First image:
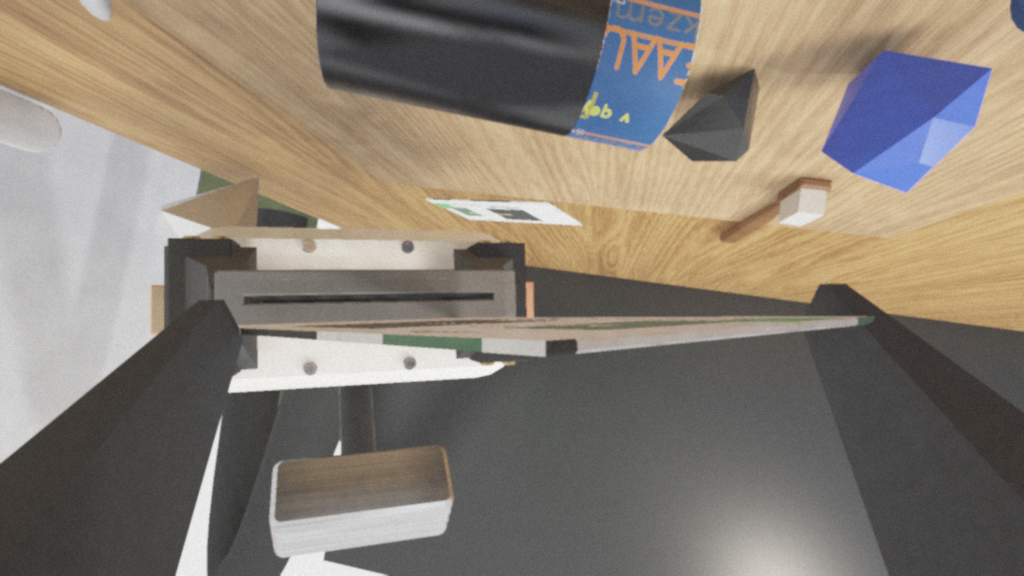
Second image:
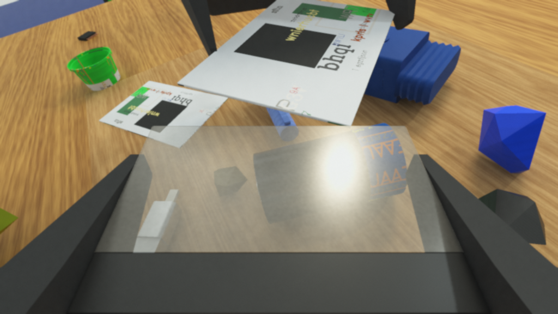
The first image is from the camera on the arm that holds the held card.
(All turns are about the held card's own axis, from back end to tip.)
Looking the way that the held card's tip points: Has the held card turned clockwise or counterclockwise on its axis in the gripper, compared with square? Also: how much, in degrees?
0°
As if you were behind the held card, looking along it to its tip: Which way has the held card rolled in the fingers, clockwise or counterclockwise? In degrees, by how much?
0°
